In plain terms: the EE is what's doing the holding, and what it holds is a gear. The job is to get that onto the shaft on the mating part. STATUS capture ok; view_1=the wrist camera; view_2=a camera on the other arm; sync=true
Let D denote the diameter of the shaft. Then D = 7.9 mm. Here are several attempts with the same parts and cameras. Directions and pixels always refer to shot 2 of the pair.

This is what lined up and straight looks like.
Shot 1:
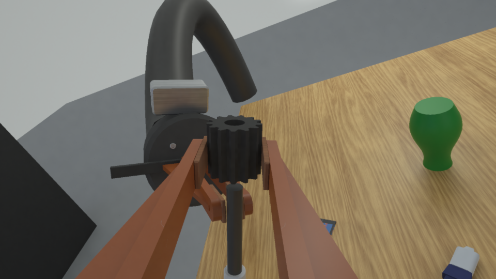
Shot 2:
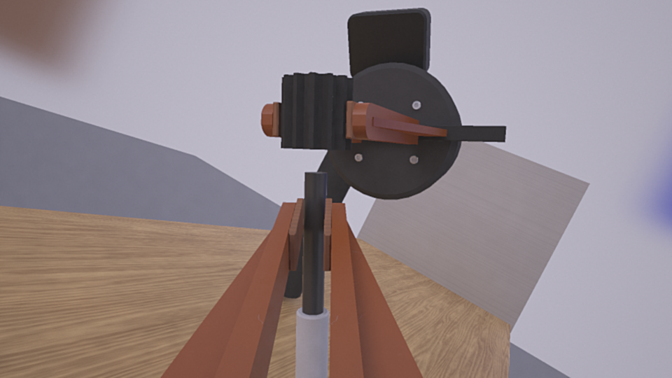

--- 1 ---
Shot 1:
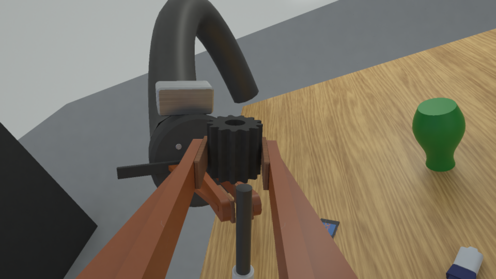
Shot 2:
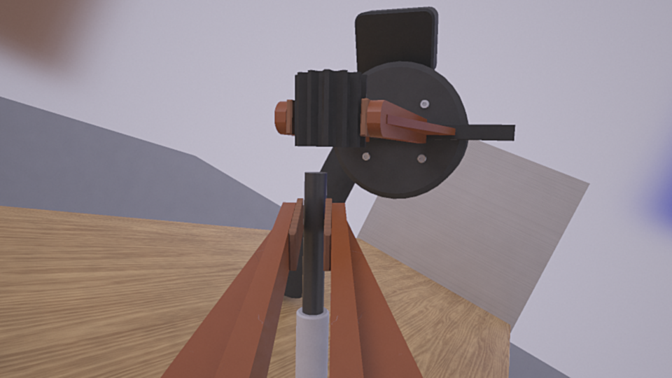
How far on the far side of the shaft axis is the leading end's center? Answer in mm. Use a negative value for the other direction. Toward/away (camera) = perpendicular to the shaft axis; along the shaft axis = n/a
-0.6
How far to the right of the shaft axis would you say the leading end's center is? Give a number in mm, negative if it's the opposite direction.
+4.7

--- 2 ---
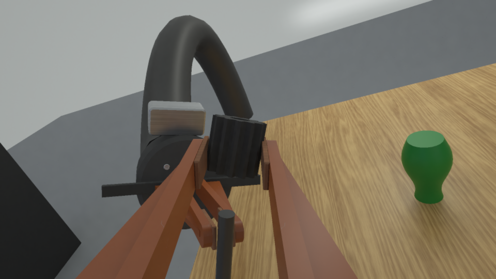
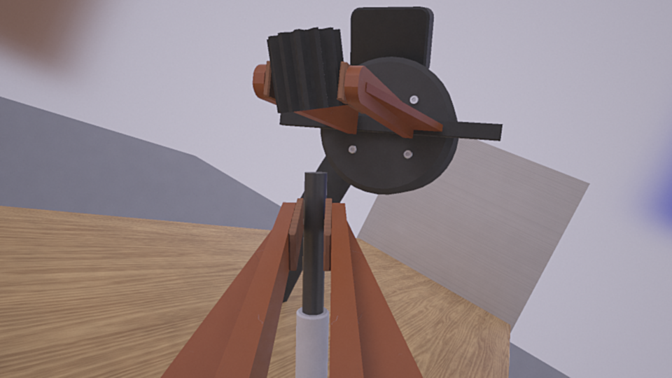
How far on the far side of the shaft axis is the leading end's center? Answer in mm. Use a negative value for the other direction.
-0.6
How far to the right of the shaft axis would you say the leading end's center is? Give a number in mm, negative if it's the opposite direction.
-1.3

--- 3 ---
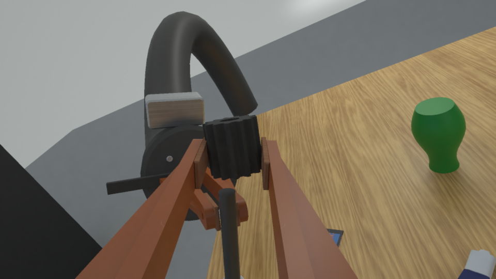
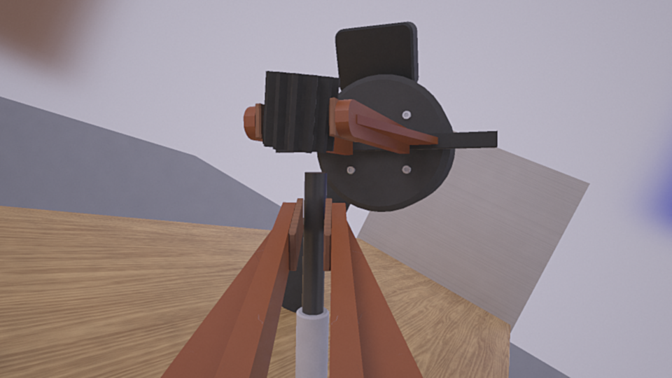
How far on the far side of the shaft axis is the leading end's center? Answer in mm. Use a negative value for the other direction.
-0.9
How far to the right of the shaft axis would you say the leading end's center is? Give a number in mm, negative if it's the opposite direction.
-6.1

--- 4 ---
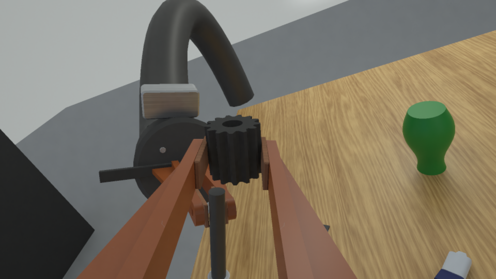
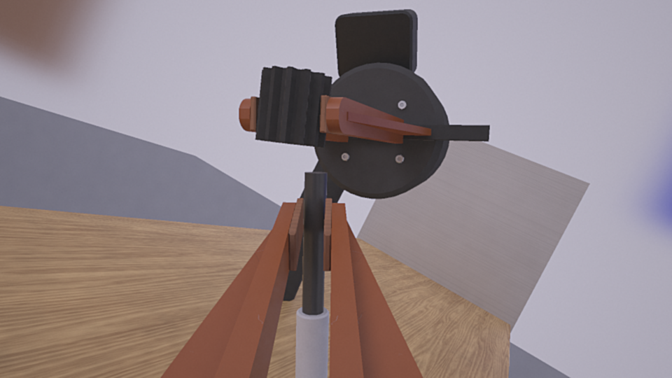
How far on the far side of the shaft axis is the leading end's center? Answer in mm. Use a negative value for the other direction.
+2.2
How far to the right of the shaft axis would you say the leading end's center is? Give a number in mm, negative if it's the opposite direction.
-8.9
